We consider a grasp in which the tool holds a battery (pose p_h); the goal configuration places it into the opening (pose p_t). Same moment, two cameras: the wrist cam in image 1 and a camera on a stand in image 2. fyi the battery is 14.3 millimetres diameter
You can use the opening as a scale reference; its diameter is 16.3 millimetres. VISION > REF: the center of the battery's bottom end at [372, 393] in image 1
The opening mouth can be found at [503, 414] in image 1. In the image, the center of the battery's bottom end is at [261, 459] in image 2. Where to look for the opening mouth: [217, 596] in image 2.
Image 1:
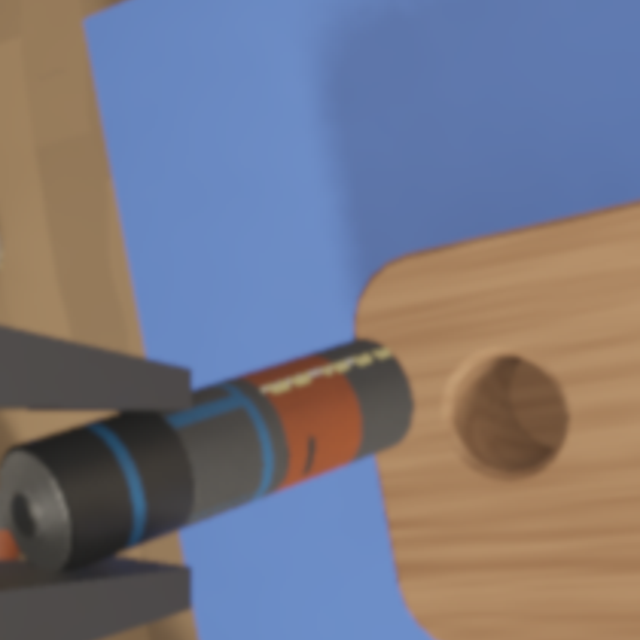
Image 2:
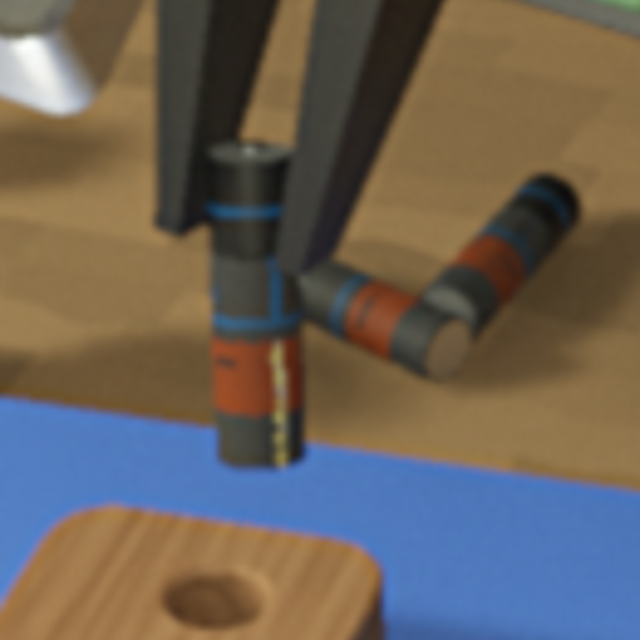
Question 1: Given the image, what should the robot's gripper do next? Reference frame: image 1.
Swing the battery's back end 3 deg toward the top of the picture and 17 deg to the near side, pivoting on its tip. Shift the battery 7.4 mm toward the bottom of the picture and 4.6 mm to the near side. Then push it straight in.

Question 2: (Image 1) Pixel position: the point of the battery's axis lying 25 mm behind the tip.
[219, 447]

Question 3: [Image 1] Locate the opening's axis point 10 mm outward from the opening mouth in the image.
[472, 425]

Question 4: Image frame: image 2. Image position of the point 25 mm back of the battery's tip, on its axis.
[256, 306]

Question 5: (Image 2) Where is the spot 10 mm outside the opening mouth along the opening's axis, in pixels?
[214, 545]

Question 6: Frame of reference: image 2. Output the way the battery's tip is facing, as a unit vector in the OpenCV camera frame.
[0.05, 0.96, 0.29]

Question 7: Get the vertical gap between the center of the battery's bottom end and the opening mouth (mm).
24.3

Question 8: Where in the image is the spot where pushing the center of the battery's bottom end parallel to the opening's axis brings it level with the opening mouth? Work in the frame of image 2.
[267, 583]

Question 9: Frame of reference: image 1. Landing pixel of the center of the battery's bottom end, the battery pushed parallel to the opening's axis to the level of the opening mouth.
[458, 371]

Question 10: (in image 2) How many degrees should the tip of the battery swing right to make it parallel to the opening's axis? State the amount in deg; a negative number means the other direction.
1

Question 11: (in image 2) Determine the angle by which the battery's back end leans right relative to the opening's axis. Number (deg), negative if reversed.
1
